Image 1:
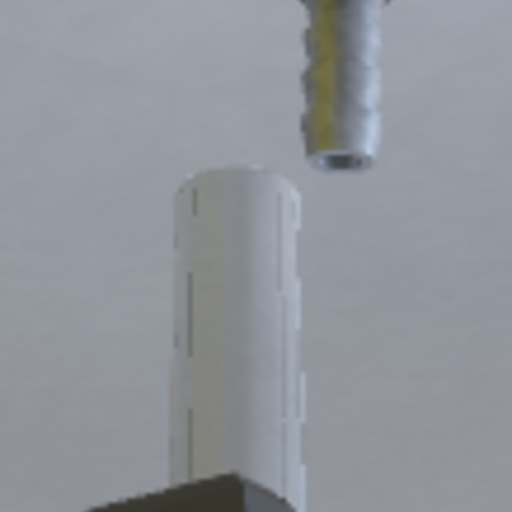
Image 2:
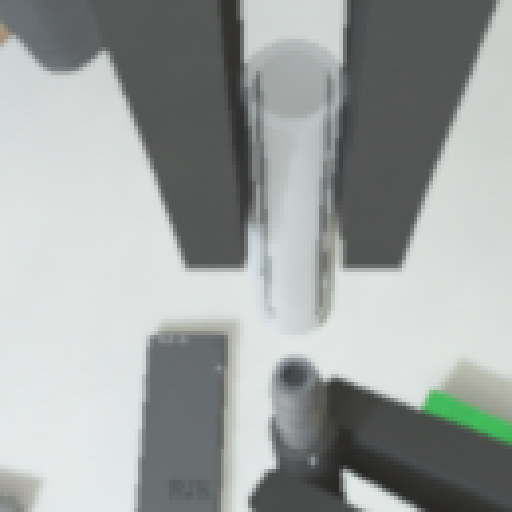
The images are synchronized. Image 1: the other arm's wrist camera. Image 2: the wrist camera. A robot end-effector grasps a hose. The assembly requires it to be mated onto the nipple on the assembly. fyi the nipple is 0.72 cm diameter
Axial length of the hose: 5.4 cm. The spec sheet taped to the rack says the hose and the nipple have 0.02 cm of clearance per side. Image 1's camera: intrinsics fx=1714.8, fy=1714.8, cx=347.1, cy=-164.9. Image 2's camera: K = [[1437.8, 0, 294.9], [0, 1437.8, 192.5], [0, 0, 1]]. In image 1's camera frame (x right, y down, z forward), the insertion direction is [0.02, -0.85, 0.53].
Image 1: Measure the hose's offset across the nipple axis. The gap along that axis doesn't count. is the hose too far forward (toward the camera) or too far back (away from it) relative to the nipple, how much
too far back, 5.9 mm
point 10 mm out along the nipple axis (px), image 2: [288, 339]
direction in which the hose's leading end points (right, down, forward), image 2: [0.00, 0.45, 0.89]
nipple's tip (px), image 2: [294, 375]
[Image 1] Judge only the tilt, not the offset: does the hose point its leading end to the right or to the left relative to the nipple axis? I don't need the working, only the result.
left
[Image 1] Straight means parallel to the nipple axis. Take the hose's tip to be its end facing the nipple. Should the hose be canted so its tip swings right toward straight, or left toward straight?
Right
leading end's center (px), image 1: [236, 193]
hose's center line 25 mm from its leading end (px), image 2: [293, 216]
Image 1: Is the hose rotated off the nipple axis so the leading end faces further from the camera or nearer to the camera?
further
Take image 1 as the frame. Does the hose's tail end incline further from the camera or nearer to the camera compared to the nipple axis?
nearer
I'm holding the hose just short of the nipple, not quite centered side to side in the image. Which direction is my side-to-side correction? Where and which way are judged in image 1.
Rightward.
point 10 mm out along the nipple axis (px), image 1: [338, 280]
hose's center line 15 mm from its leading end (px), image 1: [237, 363]
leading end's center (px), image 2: [293, 299]
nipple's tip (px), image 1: [341, 162]
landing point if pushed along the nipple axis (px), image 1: [237, 184]
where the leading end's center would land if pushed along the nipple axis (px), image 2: [294, 302]
